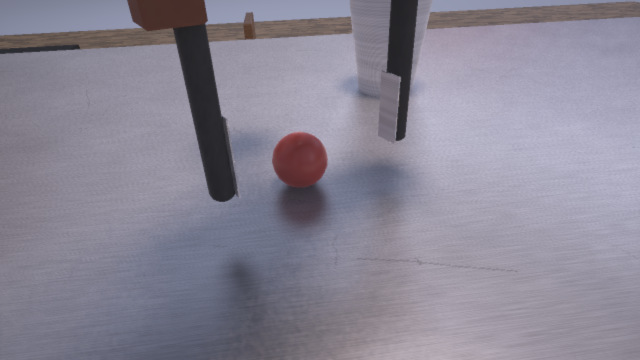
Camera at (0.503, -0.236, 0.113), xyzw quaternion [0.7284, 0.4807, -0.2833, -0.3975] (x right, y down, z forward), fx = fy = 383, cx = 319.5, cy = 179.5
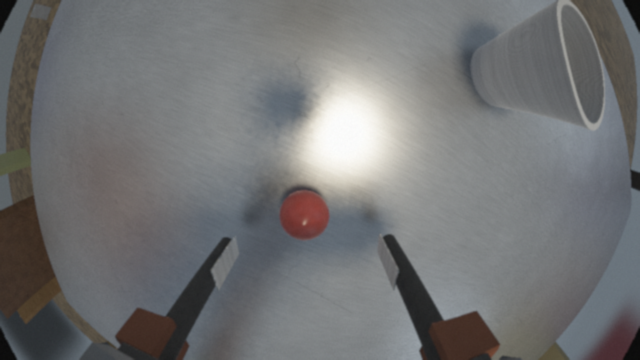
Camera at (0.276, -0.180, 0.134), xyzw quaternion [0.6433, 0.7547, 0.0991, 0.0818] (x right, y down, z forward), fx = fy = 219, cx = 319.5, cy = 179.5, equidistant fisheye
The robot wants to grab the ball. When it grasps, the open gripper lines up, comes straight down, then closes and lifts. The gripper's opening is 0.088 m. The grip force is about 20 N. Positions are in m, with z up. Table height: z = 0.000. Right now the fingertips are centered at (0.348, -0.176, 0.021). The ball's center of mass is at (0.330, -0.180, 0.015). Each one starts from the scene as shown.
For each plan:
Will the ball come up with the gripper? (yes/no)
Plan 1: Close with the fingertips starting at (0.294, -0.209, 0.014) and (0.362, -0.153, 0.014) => yes
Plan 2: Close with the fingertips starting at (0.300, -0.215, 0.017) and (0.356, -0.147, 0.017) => yes
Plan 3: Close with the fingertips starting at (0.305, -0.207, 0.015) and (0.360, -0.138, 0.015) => yes
